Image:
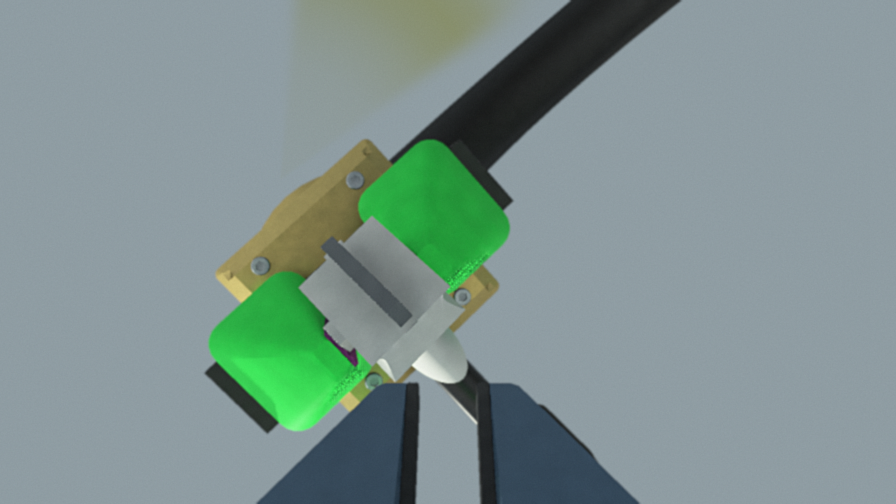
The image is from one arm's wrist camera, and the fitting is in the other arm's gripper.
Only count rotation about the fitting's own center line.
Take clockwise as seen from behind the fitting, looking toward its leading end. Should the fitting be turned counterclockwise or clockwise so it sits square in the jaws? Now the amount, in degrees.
2° counterclockwise
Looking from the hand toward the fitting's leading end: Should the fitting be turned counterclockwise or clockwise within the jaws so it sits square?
Counterclockwise
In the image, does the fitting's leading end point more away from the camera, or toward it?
Toward
